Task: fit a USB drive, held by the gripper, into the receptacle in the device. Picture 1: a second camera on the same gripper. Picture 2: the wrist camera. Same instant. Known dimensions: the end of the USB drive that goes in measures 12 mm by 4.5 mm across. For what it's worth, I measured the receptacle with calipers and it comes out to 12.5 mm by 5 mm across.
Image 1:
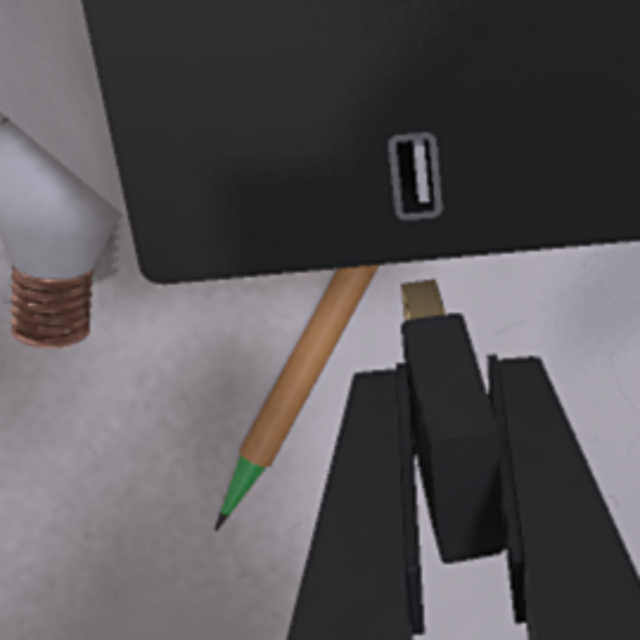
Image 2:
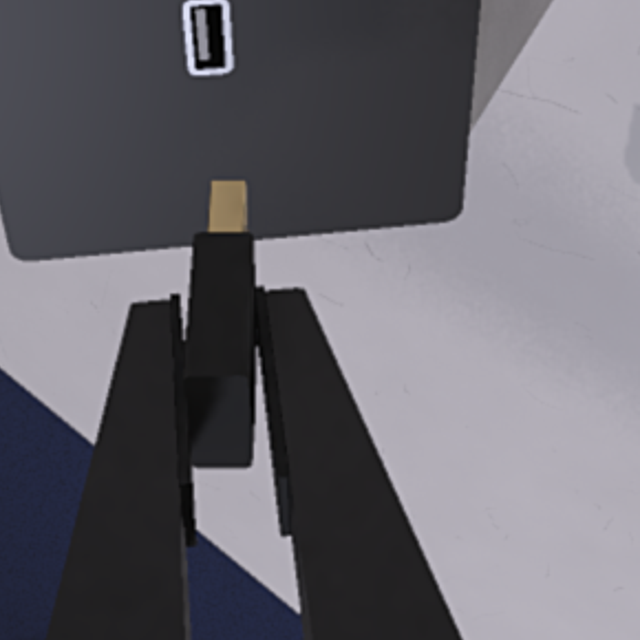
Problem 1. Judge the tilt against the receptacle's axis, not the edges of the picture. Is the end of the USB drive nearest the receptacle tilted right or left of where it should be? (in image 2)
right
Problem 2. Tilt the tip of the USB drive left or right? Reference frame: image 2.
Left
